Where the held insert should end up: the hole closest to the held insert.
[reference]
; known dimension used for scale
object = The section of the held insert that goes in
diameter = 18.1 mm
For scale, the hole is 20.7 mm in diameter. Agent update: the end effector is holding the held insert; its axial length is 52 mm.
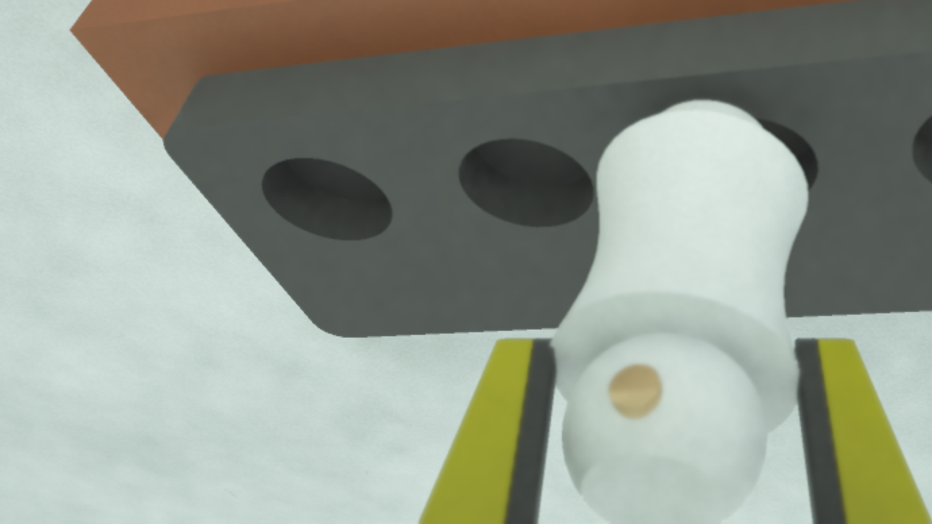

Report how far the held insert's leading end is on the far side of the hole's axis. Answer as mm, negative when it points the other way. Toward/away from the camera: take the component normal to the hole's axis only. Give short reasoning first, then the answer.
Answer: Tip at (707, 150), hole at (745, 167)
Gap along the axis ≈ 4.0 mm
Pushed straight in, it lands at (709, 129)
Its miss has a component of 34.9 px closer to the camera
Scale that way ≈ 4.74 px/mm
Offset = 34.9 / 4.74 = 7.4 mm
Final answer: -7.4
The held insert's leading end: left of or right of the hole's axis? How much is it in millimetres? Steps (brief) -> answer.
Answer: Tip at (707, 150), hole at (745, 167)
Gap along the axis ≈ 4.0 mm
Pushed straight in, it lands at (709, 129)
Its miss has a component of 38.9 px left
Scale that way ≈ 7.09 px/mm
Offset = 38.9 / 7.09 = 5.5 mm
Final answer: 5.5 mm left
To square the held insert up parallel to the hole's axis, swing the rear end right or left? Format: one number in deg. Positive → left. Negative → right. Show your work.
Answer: Tip at (707, 150)
50 mm back along its center line: (658, 476)
If it were straight, that would be at (672, 508)
The difference has a component of 15.0 px left
At about 9.86 px/mm, that's 15.0 / 9.86 = 1.5 mm
Its rear end leans asin(1.5 / 50) = 2° that way, so its tip points right
Final answer: -2
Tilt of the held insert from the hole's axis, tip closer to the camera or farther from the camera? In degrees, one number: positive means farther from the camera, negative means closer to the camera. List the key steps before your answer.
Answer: If it were straight, the held insert would be seen about 48° from end-on
It's seen about 41° from end-on
Its rear end leans 48 - 41 = 7° closer to the camera, so its tip points farther from the camera
Final answer: 7
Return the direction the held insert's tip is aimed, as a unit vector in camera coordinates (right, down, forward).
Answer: [0.12, -0.64, 0.76]
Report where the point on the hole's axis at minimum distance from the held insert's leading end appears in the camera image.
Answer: (744, 188)
